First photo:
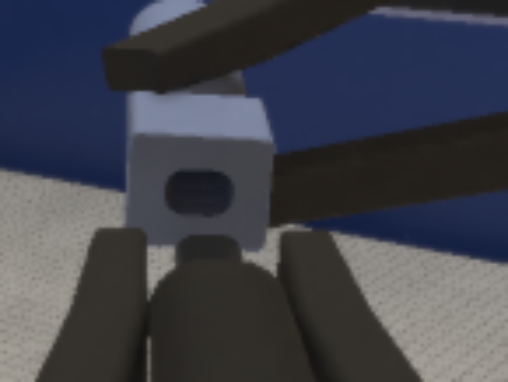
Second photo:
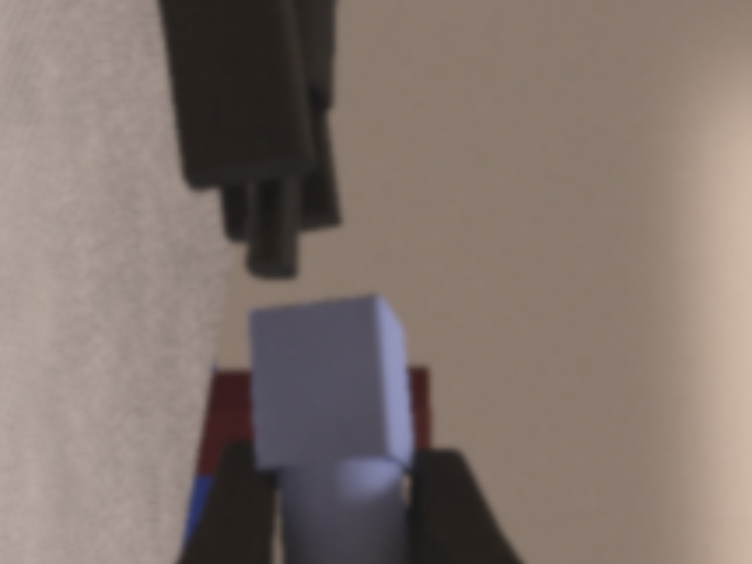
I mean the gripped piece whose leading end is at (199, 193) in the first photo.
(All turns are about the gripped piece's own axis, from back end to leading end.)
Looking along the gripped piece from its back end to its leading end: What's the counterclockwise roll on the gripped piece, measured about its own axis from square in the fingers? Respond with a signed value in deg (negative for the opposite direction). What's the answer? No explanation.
+14.2

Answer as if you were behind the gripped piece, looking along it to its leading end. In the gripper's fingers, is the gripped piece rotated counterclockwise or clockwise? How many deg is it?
14.2° counterclockwise
